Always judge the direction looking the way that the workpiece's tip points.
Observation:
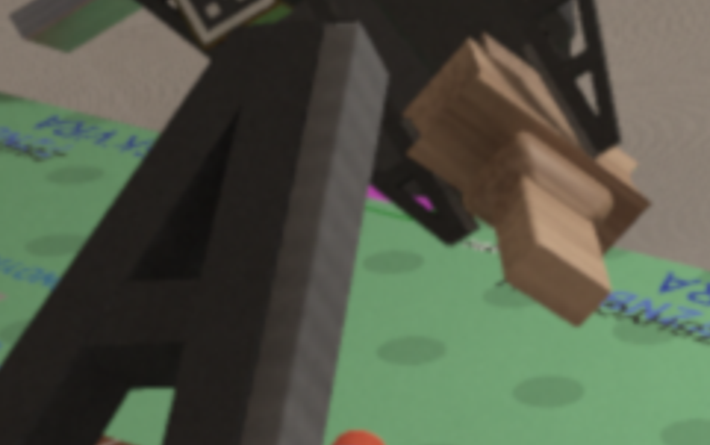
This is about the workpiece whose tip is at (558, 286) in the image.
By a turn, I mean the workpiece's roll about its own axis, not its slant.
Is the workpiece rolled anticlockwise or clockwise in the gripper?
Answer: Clockwise
